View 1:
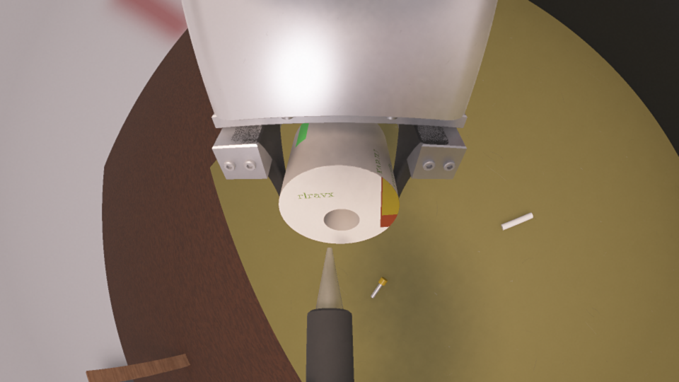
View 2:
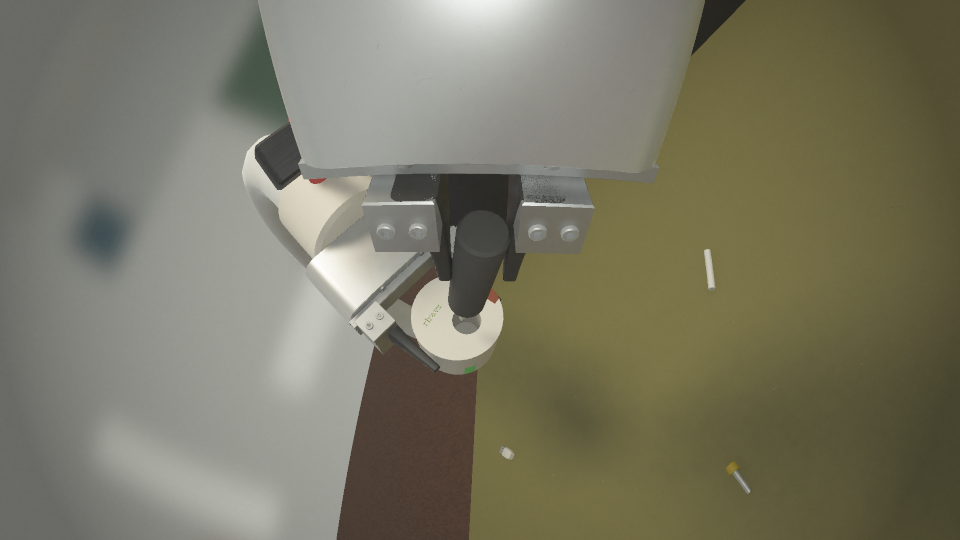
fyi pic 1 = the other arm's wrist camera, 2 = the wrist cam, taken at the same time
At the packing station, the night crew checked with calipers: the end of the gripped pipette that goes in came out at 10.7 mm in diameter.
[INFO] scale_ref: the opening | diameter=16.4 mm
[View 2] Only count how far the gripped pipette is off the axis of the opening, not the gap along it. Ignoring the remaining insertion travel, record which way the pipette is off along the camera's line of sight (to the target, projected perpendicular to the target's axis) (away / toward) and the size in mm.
Toward, 4.3 mm
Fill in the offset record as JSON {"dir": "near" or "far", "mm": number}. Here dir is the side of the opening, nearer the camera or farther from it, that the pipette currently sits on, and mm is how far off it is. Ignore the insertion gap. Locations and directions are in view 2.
{"dir": "near", "mm": 4.3}
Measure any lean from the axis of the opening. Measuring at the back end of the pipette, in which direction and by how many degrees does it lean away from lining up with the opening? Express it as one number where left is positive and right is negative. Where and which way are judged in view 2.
-4°
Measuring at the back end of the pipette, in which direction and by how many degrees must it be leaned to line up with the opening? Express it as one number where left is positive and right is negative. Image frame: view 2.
+4°
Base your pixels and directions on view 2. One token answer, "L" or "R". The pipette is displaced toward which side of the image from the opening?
L
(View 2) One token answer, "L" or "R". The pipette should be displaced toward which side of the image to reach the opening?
R
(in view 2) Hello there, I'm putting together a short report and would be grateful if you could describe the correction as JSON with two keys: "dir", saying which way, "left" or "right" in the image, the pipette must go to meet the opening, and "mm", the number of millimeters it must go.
{"dir": "right", "mm": 2.7}
